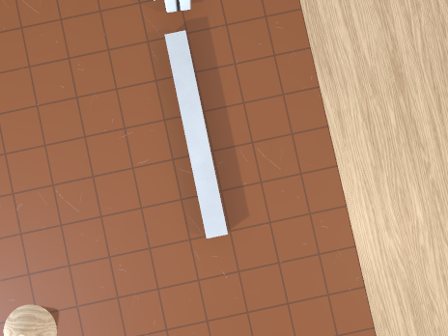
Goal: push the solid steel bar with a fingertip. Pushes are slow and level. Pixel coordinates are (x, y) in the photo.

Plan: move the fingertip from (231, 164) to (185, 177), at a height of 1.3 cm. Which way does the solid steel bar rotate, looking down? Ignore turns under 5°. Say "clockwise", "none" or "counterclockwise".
clockwise
